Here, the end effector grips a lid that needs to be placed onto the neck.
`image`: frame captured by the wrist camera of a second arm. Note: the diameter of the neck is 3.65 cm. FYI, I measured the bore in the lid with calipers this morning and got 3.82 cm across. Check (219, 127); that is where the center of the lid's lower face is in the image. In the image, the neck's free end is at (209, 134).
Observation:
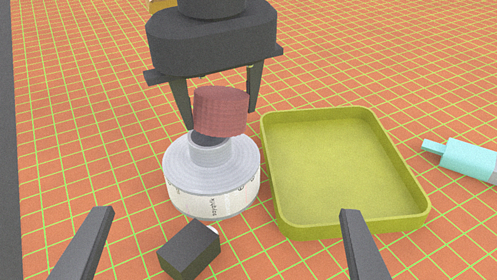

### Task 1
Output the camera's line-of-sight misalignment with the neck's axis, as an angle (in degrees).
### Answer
51.3

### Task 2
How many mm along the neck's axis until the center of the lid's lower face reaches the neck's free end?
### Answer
9.6 mm

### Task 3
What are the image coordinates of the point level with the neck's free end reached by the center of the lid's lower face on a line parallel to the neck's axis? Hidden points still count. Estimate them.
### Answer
(219, 136)

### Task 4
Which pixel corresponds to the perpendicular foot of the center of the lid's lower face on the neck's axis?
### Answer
(208, 125)

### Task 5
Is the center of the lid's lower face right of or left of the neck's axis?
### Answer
Right

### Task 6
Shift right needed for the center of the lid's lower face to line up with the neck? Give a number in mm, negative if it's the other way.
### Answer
-8.6

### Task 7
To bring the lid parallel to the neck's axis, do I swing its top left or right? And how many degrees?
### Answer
9.2° left

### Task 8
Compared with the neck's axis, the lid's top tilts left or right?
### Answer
Right

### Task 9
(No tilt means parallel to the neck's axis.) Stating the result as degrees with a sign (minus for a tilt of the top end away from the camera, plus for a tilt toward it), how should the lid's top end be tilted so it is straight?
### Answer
+16.4°

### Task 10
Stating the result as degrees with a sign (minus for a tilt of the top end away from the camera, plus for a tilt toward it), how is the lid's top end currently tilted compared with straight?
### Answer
-16.4°

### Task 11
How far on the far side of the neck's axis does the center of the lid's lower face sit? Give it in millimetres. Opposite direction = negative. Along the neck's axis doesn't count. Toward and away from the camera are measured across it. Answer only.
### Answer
-3.7

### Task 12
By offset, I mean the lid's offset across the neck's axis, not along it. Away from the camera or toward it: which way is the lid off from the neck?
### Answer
toward

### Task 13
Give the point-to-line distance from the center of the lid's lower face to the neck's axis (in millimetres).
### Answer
9.3
